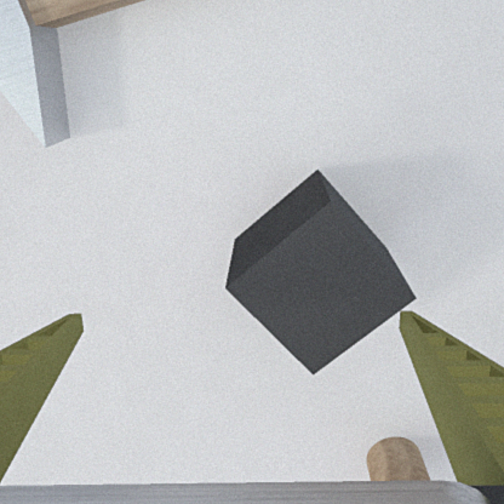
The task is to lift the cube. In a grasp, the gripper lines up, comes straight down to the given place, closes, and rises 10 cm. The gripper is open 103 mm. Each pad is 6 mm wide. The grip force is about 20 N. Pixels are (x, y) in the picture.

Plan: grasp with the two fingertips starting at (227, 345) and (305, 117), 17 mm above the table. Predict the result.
It slips out as the fingers close.
